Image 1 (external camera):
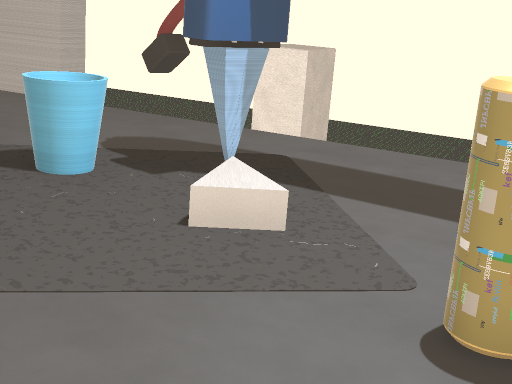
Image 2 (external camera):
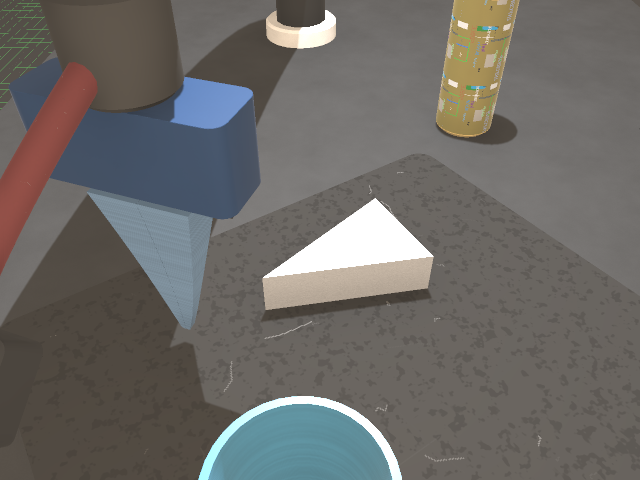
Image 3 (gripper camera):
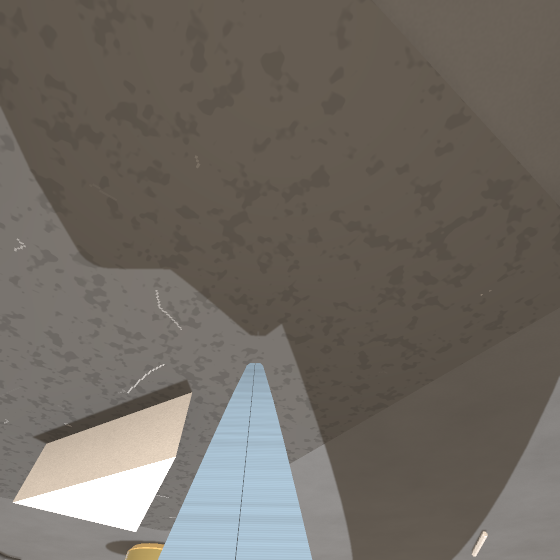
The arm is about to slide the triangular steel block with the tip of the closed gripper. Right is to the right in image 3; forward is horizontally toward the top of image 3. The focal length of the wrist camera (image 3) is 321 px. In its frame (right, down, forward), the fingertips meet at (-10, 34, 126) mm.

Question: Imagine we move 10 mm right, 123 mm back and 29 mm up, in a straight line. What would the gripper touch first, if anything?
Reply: Nothing

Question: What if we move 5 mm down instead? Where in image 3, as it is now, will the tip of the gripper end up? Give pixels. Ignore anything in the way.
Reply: (256, 355)

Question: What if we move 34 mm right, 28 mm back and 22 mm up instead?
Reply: (342, 457)

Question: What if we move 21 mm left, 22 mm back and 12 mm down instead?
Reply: (215, 375)

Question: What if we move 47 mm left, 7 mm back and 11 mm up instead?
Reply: (131, 401)

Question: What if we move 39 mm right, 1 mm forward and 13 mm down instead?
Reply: (350, 340)
